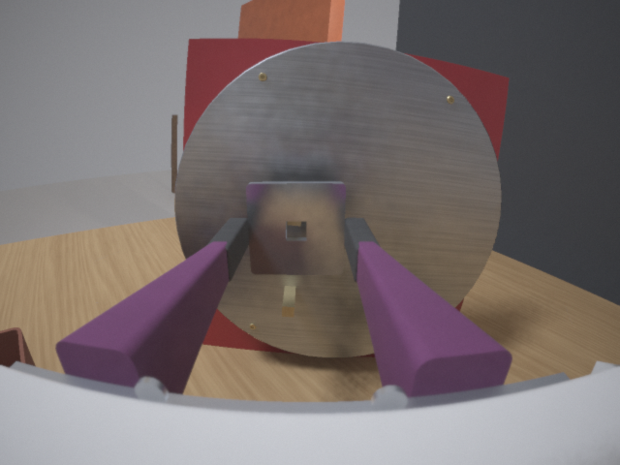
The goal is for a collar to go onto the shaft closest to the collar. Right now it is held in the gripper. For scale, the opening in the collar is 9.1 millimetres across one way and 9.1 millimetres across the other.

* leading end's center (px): x=296, y=228
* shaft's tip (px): x=294, y=219
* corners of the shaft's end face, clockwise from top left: x=288, y=212, x=301, y=213, x=300, y=226, x=287, y=225
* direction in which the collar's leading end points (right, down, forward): [0.00, -0.32, 0.95]
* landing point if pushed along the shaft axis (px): x=296, y=225

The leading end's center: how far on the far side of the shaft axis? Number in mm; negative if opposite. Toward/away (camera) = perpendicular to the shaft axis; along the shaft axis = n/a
3

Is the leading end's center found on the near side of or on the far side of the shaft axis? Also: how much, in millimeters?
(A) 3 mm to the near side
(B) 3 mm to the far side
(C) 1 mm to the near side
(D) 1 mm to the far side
B

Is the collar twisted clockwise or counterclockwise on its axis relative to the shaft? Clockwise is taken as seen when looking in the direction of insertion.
counterclockwise

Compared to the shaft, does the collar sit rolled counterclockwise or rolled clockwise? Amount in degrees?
counterclockwise, 5°
